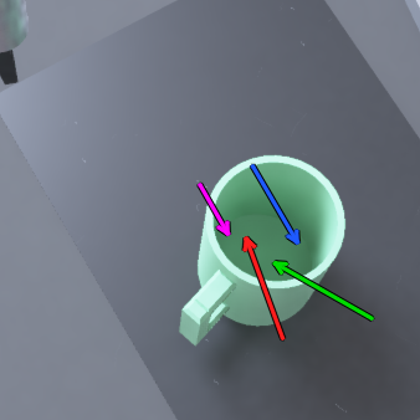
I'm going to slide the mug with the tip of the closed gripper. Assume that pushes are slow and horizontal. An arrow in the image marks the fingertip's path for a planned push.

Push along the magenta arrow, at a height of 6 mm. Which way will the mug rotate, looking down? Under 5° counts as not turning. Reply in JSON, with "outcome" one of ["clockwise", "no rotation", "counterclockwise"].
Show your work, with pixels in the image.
The push goes from (199, 184) to (227, 233).
In the image, it goes mostly down.
The center of mass is at (256, 257). Projected to the push's height, it's at (251, 272).
The push's line passes through the center of mass.
Pushing down, through the center of mass, slides it with almost no turn.
Answer: {"outcome": "no rotation"}
